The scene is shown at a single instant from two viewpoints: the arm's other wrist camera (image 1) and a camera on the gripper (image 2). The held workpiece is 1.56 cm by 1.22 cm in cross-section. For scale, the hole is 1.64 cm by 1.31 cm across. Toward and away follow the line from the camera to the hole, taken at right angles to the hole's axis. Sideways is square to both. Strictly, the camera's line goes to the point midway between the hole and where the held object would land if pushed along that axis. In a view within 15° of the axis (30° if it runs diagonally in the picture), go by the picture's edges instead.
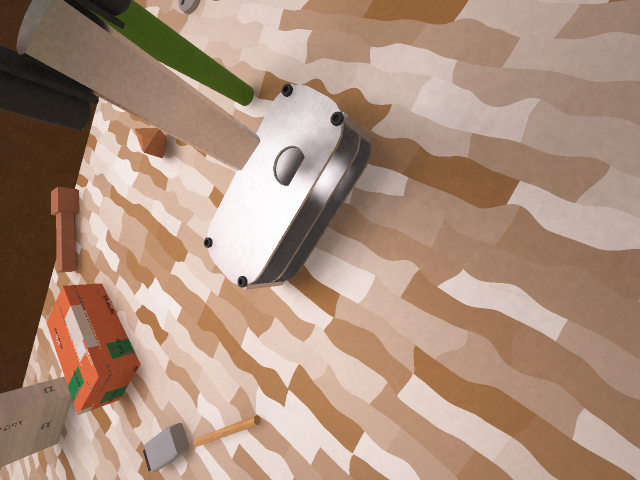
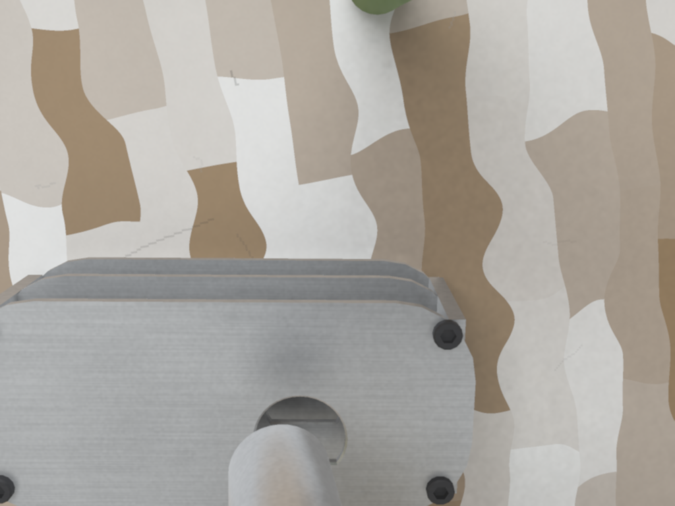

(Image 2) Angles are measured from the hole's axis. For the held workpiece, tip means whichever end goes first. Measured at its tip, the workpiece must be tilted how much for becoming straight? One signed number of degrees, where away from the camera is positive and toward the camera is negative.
-3°
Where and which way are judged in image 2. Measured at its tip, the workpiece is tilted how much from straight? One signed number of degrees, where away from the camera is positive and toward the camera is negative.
+3°
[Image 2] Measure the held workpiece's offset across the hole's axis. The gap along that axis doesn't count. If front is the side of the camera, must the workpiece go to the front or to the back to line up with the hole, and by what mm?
To the back, 4.9 mm.
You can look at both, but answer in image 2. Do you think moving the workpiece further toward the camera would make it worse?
Yes
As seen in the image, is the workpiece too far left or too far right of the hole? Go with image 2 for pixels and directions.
Too far left
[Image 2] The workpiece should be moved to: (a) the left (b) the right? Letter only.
b
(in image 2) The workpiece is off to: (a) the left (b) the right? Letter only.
a
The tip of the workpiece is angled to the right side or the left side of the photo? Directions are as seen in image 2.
It is angled to the left side.
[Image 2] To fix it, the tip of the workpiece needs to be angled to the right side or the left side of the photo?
It needs to be angled to the right side.
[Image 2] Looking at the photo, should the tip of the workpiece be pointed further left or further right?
It should be pointed further right.
